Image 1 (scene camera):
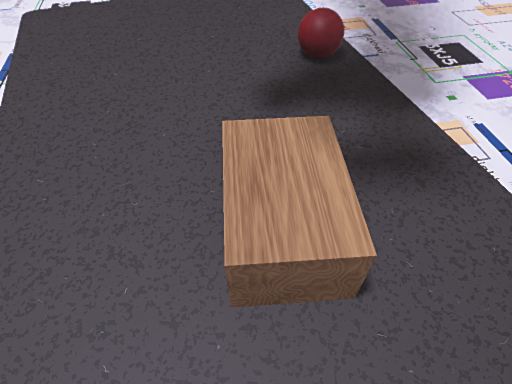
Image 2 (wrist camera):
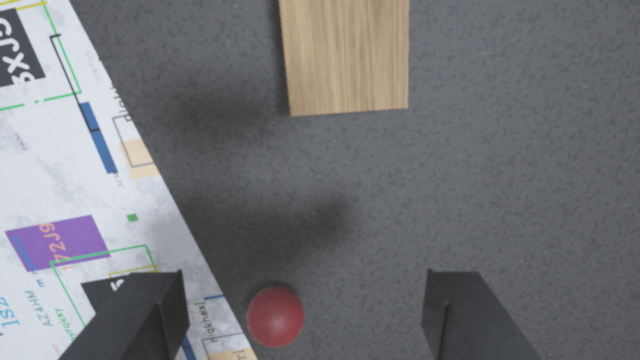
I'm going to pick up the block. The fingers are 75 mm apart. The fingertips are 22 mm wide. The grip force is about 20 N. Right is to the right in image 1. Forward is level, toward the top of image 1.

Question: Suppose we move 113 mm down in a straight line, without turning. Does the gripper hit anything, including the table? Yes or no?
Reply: No
